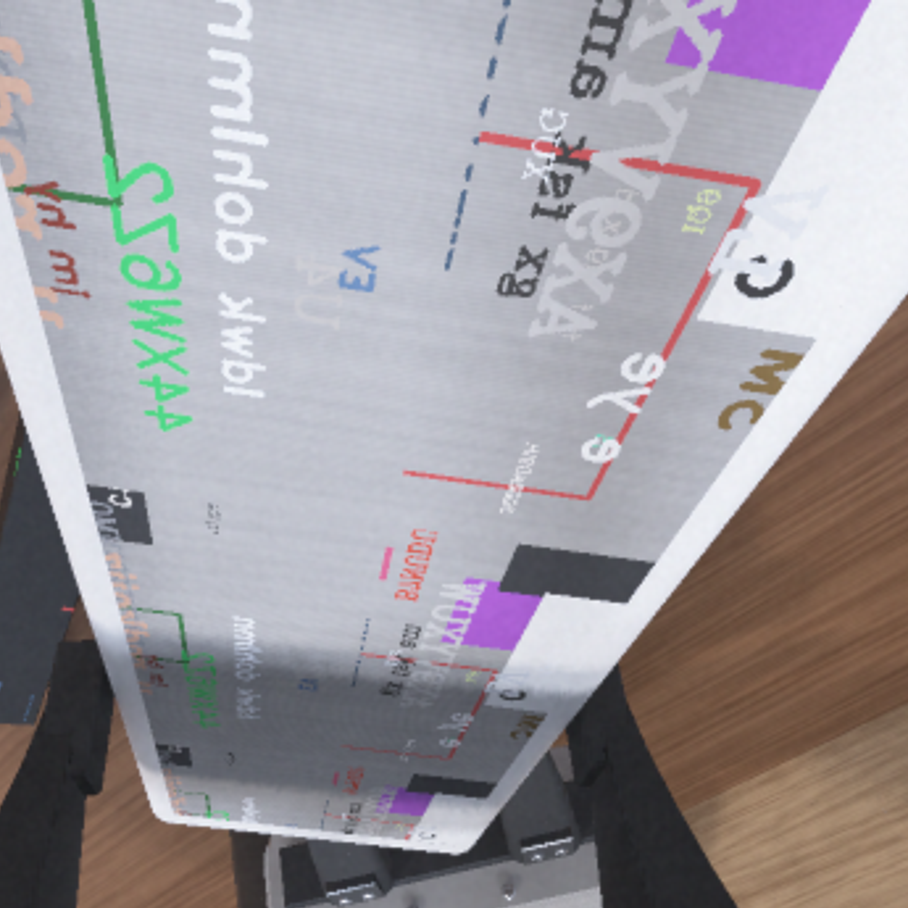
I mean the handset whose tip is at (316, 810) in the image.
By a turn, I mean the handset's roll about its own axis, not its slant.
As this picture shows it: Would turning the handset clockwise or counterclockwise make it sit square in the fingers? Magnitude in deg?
counterclockwise, 6°
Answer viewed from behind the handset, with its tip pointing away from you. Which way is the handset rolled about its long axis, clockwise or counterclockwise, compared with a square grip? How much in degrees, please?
clockwise, 6°
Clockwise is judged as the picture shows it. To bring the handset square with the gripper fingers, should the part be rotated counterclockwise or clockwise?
counterclockwise
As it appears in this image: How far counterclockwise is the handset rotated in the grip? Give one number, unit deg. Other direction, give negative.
-6
